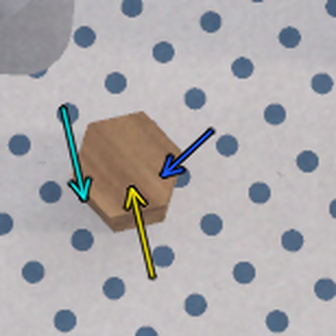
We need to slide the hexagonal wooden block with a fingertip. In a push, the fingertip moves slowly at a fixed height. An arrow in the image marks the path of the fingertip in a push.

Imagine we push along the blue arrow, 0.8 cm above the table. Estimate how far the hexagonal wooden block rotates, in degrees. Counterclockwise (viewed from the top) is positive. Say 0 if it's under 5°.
-25
